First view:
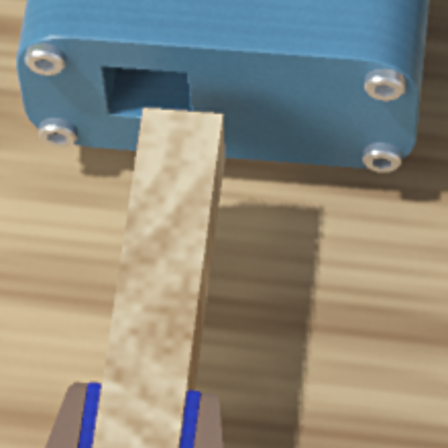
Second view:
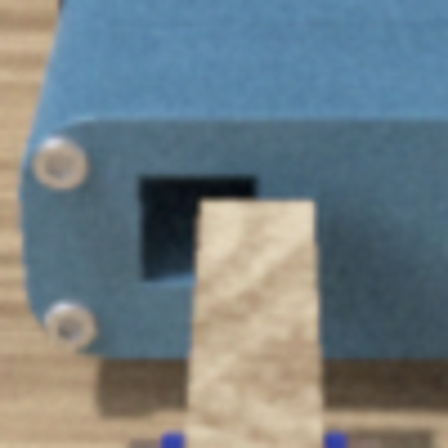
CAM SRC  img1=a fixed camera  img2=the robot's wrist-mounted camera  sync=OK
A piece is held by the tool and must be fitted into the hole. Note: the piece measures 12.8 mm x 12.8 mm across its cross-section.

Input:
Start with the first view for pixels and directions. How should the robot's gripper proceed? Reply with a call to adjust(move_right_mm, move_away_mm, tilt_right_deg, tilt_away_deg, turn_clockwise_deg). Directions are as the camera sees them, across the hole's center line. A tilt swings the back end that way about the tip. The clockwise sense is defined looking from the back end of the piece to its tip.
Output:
adjust(-6.9, 1.9, 0, 0, 0)
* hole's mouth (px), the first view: (147, 94)
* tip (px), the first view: (184, 133)
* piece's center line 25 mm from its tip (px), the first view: (166, 265)
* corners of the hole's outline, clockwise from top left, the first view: (102, 67), (187, 73), (191, 121), (108, 114)
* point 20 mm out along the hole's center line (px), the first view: (132, 197)
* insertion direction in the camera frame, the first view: [0.11, -0.89, 0.44]
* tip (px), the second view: (257, 251)
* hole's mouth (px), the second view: (198, 230)
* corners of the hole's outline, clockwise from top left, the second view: (138, 177), (256, 177), (256, 282), (142, 282)
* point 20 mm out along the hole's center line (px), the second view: (193, 309)
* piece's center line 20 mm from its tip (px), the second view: (256, 334)
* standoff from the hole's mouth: 0.75 cm
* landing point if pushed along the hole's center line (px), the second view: (257, 223)
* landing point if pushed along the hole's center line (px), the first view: (190, 94)
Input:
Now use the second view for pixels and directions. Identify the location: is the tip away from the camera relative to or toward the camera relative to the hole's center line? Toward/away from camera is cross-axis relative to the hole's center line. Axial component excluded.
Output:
toward
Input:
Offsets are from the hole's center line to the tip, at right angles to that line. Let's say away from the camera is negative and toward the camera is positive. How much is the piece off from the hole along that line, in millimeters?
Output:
+1.3 mm
